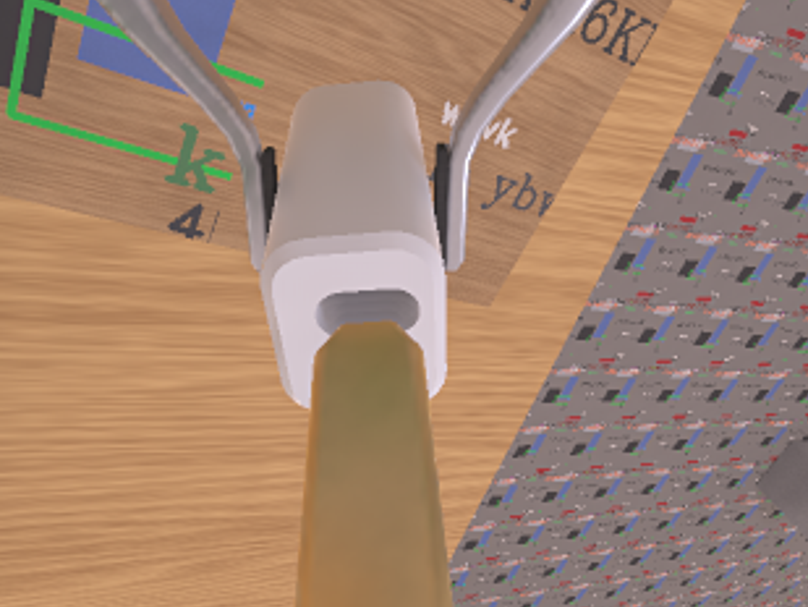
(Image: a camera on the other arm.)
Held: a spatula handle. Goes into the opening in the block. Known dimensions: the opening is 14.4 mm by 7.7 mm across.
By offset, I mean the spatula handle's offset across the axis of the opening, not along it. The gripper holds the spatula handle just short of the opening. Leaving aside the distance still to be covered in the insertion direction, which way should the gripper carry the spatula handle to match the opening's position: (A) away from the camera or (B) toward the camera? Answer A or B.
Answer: A
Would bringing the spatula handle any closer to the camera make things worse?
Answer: Yes
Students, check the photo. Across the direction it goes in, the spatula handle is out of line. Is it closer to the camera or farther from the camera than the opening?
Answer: Closer
